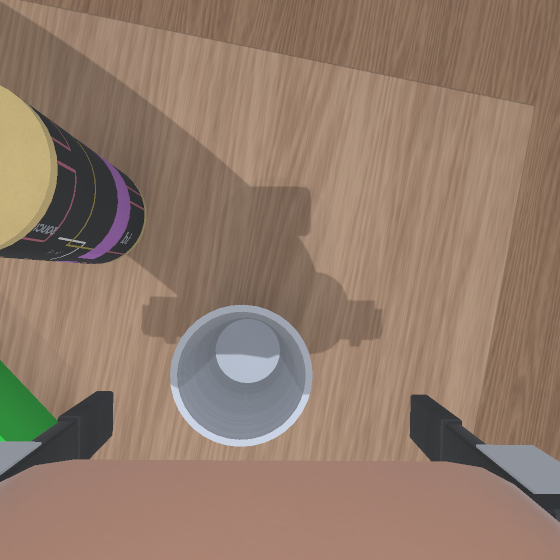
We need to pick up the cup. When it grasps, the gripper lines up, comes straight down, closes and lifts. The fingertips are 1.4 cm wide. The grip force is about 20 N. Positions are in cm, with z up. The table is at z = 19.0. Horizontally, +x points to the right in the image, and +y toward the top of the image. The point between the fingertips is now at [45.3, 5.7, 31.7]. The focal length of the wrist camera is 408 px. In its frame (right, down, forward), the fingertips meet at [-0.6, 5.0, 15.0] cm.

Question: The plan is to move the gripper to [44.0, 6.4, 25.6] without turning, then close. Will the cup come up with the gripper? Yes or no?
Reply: Yes

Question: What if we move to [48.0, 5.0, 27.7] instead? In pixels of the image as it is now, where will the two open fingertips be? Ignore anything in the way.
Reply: [205, 399] and [437, 402]

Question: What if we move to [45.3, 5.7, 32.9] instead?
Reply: [100, 425] and [422, 428]

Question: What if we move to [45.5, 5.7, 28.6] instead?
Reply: [143, 390] and [389, 392]
